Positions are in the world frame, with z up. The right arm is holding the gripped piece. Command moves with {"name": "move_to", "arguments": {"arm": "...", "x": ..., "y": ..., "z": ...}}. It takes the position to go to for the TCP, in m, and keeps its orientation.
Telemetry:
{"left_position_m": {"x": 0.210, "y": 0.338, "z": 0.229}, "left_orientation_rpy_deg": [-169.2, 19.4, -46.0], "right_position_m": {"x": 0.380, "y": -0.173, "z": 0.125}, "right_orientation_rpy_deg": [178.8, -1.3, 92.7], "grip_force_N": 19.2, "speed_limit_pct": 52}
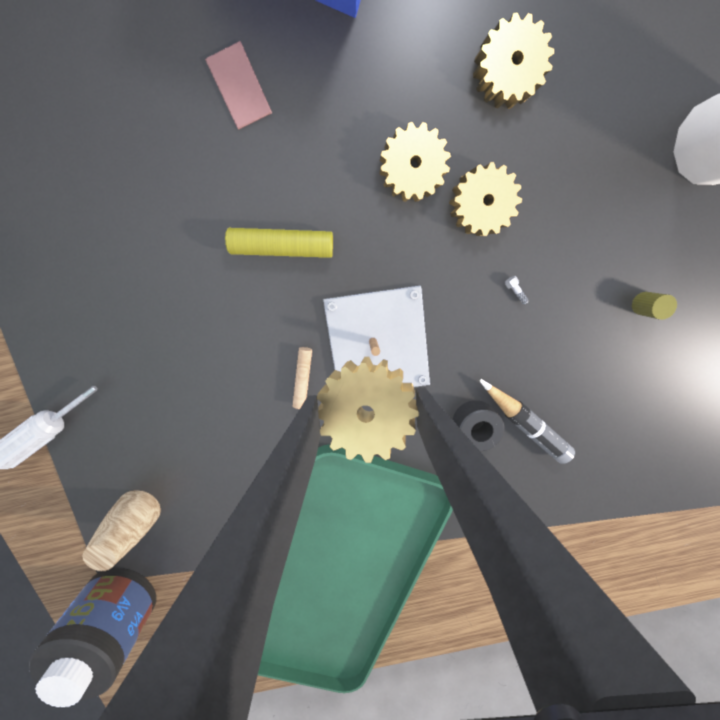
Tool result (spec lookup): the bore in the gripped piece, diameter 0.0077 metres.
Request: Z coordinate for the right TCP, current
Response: 0.125 m
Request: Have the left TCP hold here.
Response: {"name": "move_to", "arguments": {"arm": "left", "x": 0.210, "y": 0.338, "z": 0.229}}
